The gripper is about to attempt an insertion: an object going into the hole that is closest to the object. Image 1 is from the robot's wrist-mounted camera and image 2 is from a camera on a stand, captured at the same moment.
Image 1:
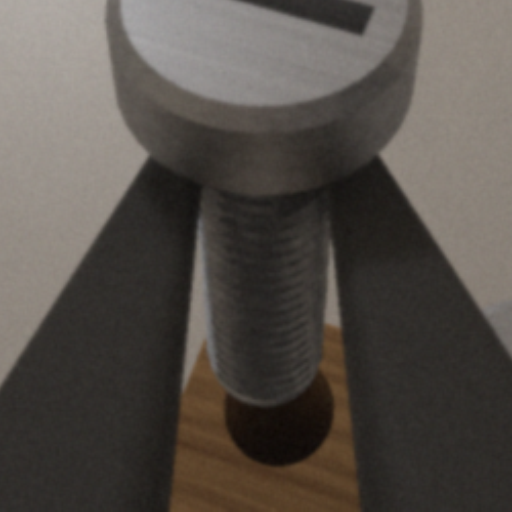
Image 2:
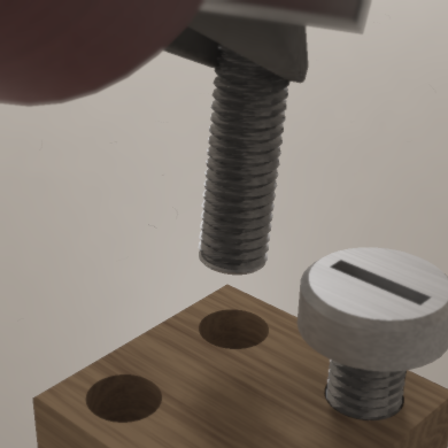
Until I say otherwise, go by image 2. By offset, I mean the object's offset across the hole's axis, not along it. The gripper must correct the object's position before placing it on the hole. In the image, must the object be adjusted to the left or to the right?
To the right
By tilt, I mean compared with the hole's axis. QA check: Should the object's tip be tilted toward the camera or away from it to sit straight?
The tip should be tilted 2° away from the camera.
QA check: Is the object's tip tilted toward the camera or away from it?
The tip is tilted 2° toward the camera.
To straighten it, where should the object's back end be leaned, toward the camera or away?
It should be leaned toward the camera.
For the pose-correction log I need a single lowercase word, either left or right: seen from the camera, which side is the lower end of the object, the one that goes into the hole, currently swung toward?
left
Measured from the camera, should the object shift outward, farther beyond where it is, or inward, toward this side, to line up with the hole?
Inward
